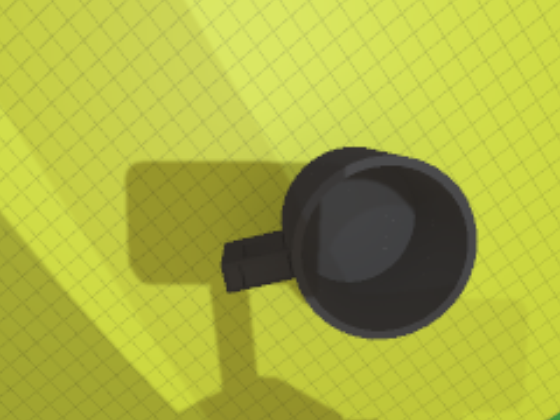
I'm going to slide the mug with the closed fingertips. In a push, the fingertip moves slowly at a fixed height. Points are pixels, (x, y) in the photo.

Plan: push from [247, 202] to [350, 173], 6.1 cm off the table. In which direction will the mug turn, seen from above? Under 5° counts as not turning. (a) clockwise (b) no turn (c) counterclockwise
a
